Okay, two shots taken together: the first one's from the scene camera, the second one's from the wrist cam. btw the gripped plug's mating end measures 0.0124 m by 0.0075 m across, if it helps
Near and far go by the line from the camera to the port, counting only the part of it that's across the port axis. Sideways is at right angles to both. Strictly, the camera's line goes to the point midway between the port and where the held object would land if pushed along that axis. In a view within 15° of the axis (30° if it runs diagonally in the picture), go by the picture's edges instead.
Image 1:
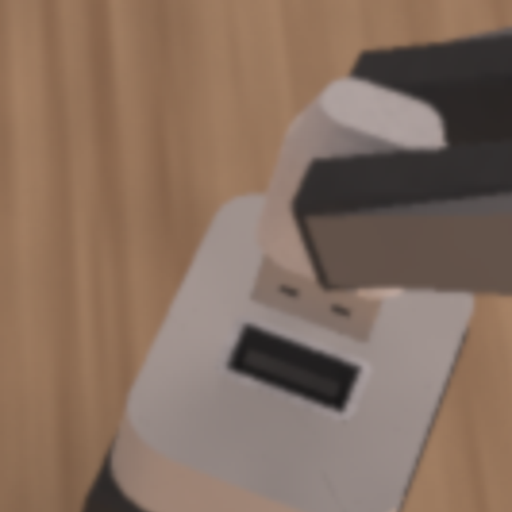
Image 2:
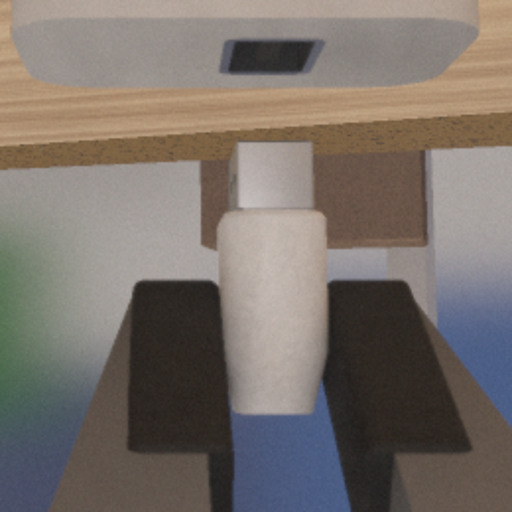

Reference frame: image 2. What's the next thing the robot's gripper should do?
It's lined up and straight, so slide it straight in.
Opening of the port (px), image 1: x=293, y=367
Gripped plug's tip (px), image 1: x=316, y=301
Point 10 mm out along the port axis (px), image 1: x=316, y=300
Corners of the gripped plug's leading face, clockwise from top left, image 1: x=268, y=257, x=384, y=300, x=366, y=345, x=248, y=301
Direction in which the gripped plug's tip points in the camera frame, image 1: [-0.07, 0.76, 0.64]
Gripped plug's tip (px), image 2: x=269, y=150
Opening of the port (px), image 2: x=269, y=57
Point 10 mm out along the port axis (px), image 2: x=270, y=153
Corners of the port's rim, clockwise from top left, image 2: x=234, y=41, x=315, y=41, x=301, y=72, x=227, y=72
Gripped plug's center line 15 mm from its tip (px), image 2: x=270, y=298
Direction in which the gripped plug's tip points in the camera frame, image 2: [0.00, -0.99, 0.14]
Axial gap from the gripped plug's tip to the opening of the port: 9.8 mm
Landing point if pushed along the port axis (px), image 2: x=268, y=57
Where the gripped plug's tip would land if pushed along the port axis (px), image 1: x=294, y=366
